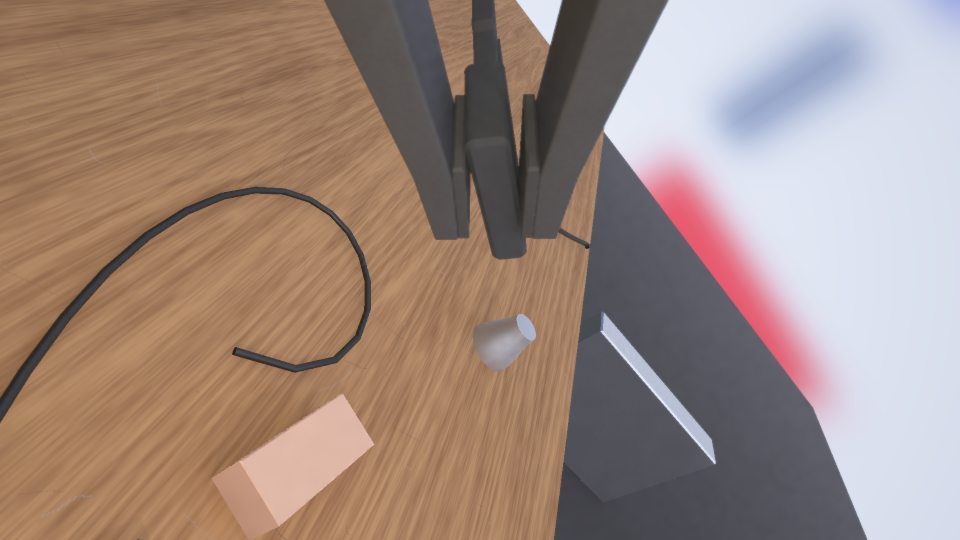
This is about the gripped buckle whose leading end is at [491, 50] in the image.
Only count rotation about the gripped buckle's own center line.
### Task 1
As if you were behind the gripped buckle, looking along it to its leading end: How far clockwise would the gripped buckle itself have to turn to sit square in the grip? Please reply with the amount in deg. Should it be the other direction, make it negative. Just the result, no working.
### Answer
8
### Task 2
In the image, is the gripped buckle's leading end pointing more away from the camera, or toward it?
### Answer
Away
